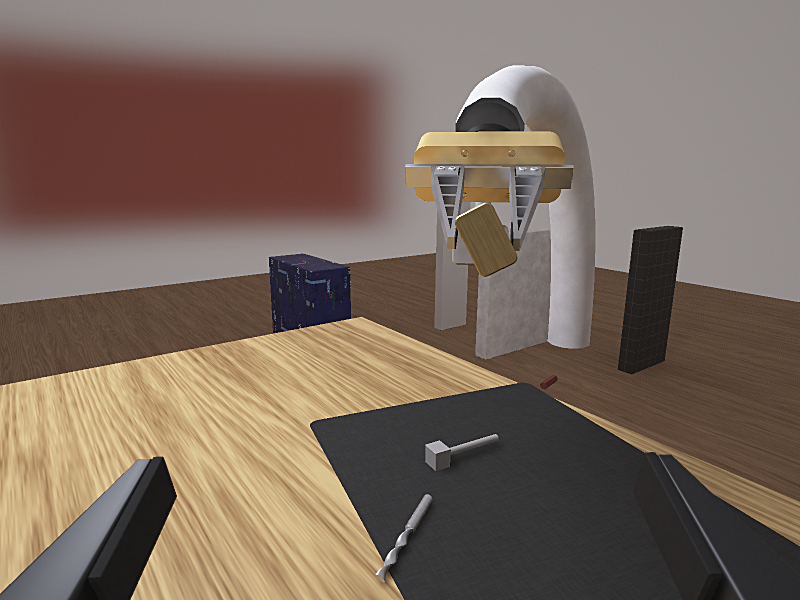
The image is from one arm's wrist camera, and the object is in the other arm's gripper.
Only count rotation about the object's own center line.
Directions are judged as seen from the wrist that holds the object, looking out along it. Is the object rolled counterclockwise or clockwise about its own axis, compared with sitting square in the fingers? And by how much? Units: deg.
clockwise, 29 deg
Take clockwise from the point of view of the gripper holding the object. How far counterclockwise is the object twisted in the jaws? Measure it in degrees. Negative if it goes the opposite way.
-29
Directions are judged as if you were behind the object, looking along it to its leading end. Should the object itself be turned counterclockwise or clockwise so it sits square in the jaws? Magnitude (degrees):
counterclockwise, 29 deg
